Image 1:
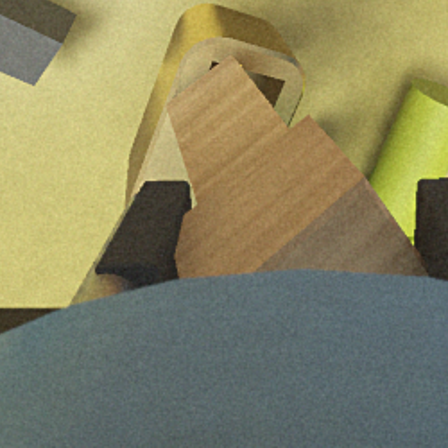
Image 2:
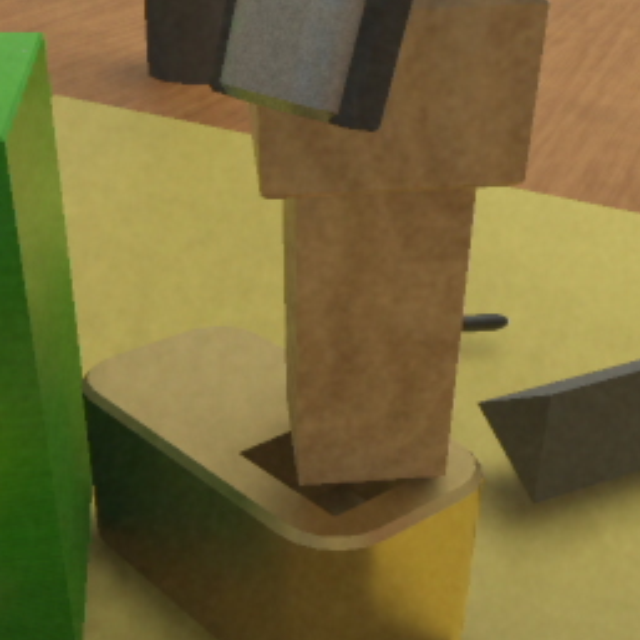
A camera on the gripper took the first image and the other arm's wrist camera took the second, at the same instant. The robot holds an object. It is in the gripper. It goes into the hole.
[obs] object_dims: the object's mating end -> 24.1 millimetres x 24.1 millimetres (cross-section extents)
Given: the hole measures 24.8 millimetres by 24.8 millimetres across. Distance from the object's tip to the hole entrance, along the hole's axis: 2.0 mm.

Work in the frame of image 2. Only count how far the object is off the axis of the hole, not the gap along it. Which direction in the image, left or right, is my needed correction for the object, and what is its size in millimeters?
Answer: Left, 4 mm
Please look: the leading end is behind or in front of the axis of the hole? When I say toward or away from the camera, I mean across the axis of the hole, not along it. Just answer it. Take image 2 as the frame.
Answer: Behind
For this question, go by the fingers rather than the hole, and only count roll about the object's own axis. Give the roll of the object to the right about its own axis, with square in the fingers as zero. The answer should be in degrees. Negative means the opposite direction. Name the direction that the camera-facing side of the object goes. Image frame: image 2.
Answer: 31
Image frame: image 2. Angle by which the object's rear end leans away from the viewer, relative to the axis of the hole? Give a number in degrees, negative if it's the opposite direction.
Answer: -7
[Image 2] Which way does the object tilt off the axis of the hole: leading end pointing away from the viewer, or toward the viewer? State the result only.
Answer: Away
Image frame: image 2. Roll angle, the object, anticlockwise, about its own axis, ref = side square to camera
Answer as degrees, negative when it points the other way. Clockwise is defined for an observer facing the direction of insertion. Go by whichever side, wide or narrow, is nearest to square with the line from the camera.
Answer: 9
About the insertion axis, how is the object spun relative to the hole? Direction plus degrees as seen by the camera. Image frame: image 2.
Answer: CW 35°
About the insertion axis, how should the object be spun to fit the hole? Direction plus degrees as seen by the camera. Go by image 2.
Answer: CCW 35°
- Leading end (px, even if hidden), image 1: (221, 105)
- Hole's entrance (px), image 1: (236, 105)
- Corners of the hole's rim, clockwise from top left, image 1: (212, 61), (285, 80), (257, 145), (185, 130)
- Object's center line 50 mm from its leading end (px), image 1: (278, 207)
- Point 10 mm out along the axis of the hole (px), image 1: (241, 122)
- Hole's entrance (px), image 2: (339, 458)
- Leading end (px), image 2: (362, 438)
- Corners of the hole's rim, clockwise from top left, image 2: (237, 453), (343, 407), (442, 463), (334, 517)
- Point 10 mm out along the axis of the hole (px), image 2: (341, 406)
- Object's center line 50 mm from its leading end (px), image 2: (372, 159)
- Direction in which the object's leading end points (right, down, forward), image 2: [0.02, 0.75, 0.66]
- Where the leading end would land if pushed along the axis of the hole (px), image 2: (361, 447)
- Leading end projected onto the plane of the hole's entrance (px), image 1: (220, 101)
